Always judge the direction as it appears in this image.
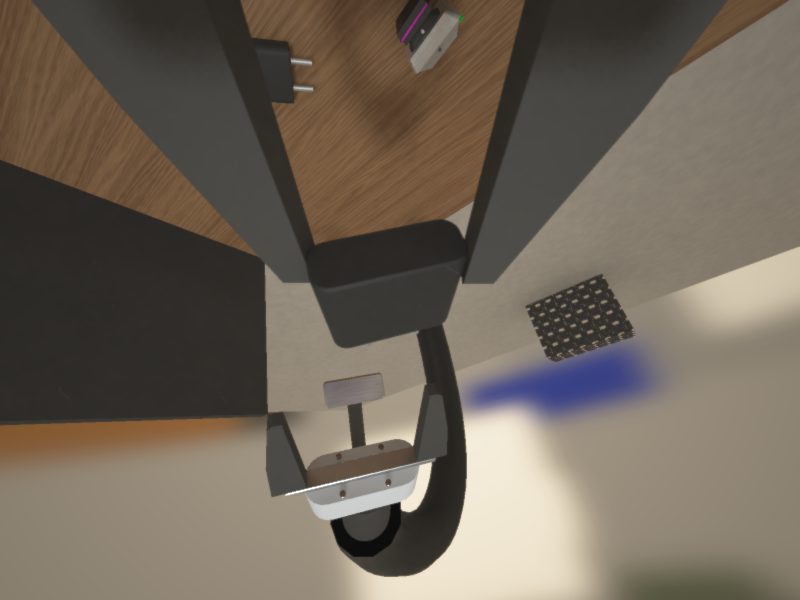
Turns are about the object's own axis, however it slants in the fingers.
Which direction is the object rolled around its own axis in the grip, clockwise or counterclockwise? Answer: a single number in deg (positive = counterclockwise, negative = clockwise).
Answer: +16

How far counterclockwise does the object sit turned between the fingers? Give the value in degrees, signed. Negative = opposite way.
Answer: +16
